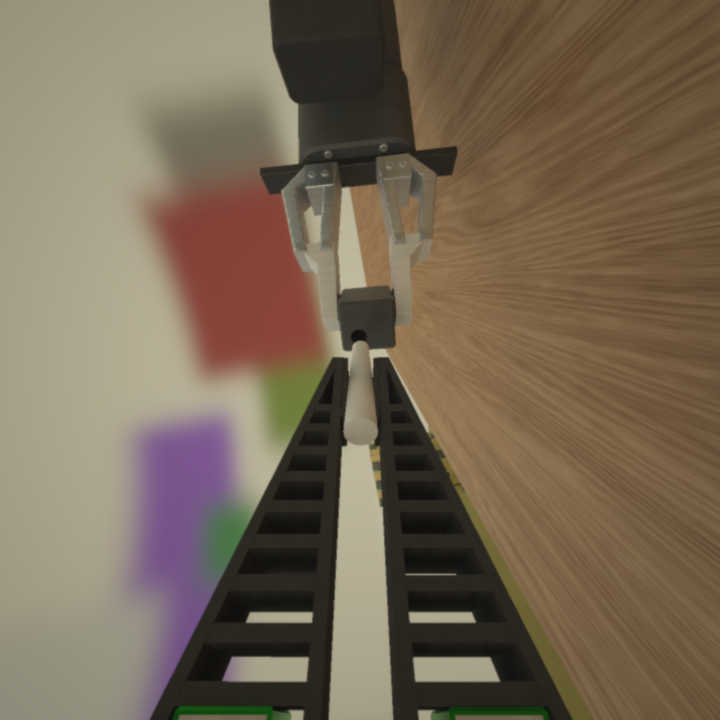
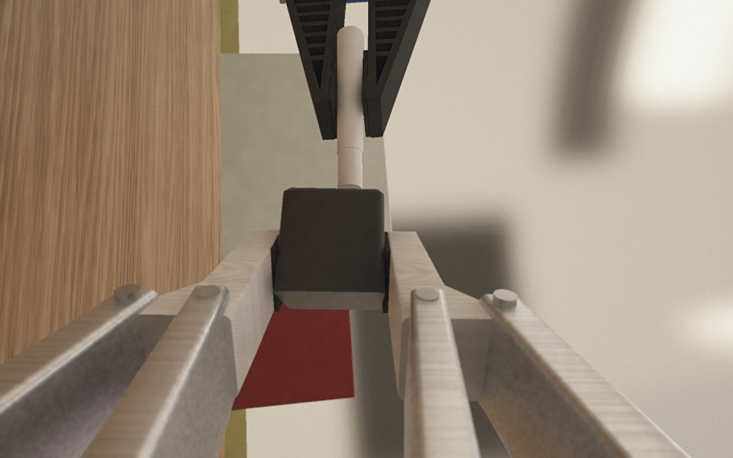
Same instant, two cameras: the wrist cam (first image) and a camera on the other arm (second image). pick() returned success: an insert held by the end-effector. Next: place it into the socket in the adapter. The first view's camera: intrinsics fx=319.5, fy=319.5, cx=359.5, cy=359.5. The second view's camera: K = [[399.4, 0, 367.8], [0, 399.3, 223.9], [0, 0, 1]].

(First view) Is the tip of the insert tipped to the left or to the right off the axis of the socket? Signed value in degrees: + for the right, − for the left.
-1

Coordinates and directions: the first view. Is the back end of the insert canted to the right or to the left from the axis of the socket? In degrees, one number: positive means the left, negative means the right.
-1

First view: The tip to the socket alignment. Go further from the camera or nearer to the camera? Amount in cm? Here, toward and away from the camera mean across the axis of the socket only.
Nearer, 0.2 cm

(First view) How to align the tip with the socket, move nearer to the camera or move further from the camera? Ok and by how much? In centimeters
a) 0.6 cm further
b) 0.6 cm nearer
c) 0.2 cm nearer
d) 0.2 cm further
c

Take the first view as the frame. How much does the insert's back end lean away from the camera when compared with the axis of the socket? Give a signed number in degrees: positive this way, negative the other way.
-1

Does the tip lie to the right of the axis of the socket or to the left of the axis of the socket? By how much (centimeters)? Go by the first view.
Right, 0.1 cm

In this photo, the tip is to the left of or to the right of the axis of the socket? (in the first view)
Right
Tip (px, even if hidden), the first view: (360, 348)
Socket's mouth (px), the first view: (359, 337)
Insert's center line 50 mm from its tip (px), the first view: (360, 402)
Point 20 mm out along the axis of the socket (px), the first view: (357, 353)
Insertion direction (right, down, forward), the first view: [0.02, -0.44, 0.90]
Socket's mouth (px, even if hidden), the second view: (351, 213)
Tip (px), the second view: (349, 189)
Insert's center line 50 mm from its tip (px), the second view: (350, 71)
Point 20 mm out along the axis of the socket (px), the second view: (353, 159)
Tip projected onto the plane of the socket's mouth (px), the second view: (349, 215)
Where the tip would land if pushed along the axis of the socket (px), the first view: (361, 340)

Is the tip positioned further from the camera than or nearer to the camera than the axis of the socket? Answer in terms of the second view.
Further

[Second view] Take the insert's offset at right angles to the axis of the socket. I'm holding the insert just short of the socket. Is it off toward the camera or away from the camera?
It's off away from the camera.
